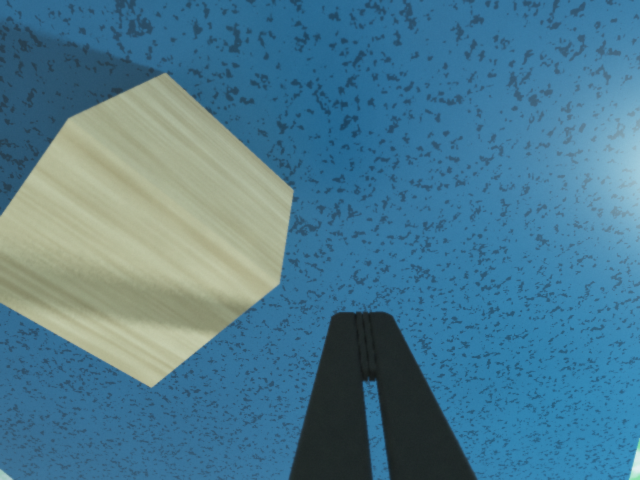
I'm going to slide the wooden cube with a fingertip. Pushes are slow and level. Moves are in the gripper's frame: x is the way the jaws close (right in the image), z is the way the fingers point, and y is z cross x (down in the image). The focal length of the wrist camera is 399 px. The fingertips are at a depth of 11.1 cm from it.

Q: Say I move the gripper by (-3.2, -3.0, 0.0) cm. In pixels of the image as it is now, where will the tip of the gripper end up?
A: (234, 224)

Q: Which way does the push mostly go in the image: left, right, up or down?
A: left

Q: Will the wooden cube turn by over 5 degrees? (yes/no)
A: yes
